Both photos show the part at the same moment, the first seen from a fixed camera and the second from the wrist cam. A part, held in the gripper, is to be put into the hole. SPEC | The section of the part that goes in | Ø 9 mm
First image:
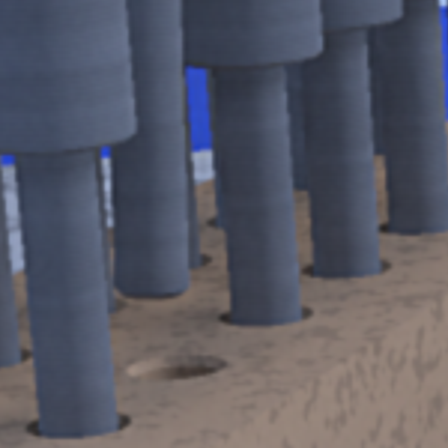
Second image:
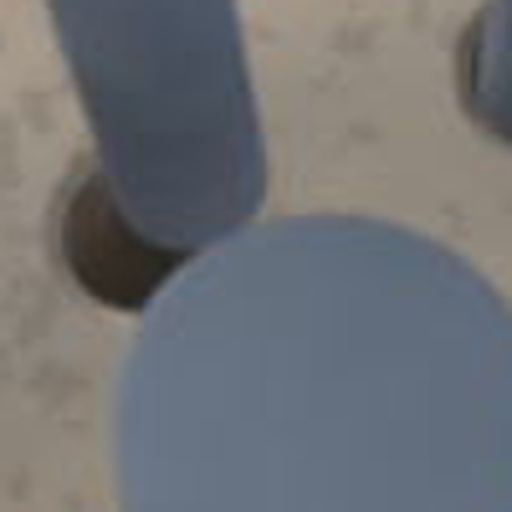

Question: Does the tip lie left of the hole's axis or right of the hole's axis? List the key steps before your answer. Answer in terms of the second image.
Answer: Tip at [191, 180], hole at [145, 229]
Gap along the axis ≈ 9.6 mm
Pushed straight in, it lands at [194, 230]
Its miss has a component of 49.5 px right
Scale that way ≈ 16.77 px/mm
Offset = 49.5 / 16.77 = 3.0 mm
Answer: right
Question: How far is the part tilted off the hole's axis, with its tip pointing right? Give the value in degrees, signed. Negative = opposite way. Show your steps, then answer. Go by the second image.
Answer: Tip at [191, 180]
20 mm back along its center line: [157, 58]
If it were straight, that would be at [182, 58]
The difference has a component of 25.3 px left
At about 19.59 px/mm, that's 25.3 / 19.59 = 1.3 mm
Its upper end leans asin(1.3 / 20) = 4° that way, so its tip points right
Answer: 4
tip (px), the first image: [152, 294]
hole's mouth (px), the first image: [177, 367]
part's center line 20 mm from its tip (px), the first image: [146, 127]
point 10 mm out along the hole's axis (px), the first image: [170, 286]
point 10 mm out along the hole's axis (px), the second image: [138, 176]
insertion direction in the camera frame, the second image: [0.06, 0.25, 0.97]
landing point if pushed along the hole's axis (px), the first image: [158, 372]
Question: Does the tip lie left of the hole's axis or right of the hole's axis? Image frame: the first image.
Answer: left
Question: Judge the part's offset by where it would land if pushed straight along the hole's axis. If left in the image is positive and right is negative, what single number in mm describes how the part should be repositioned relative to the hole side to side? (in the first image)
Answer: -2.3 mm
